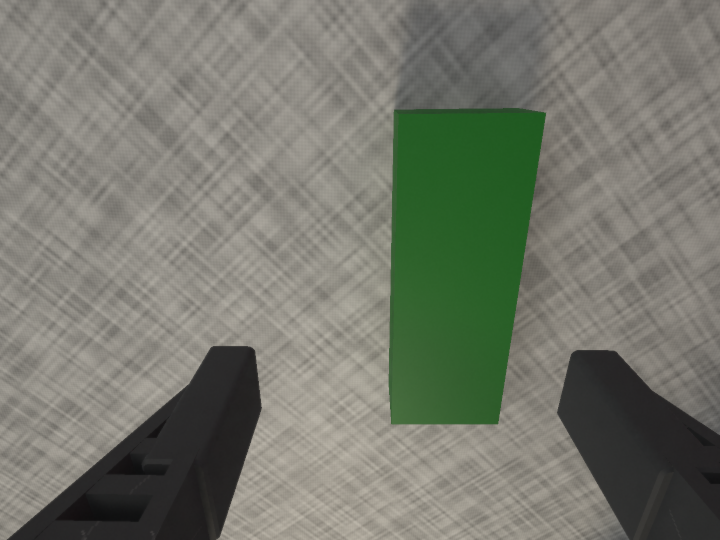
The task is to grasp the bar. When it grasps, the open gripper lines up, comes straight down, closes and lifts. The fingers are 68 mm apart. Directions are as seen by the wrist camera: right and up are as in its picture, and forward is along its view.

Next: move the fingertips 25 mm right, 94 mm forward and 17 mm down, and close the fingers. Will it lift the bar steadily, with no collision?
Yes
